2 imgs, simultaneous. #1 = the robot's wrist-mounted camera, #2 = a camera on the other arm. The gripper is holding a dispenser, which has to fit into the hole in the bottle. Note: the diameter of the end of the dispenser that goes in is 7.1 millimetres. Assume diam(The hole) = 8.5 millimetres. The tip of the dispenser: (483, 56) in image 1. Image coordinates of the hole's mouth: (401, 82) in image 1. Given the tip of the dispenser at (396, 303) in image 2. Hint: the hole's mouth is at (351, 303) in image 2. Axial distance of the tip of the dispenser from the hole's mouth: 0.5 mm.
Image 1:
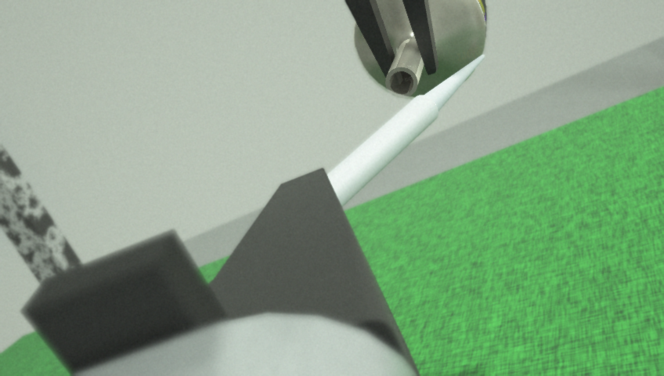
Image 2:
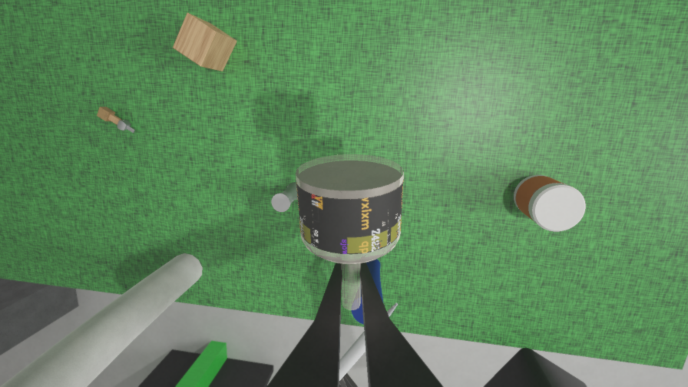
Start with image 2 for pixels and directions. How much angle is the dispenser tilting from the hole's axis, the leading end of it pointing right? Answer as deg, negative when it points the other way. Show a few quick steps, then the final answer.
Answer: Leading end at (396, 303)
50 mm back along its center line: (356, 350)
If it were straight, that would be at (393, 359)
The difference has a component of 37.6 px left
At about 1.45 px/mm, that's 37.6 / 1.45 = 25.9 mm
Its back end leans asin(25.9 / 50) = 31° that way, so its leading end points right
Answer: 31
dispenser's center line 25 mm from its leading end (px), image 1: (441, 94)
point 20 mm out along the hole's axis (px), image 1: (393, 104)
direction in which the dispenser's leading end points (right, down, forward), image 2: [0.50, -0.79, -0.35]
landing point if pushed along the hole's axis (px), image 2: (396, 303)
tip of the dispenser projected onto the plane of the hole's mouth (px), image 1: (483, 55)

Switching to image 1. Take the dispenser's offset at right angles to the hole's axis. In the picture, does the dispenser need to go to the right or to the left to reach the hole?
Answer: It needs to go to the left.
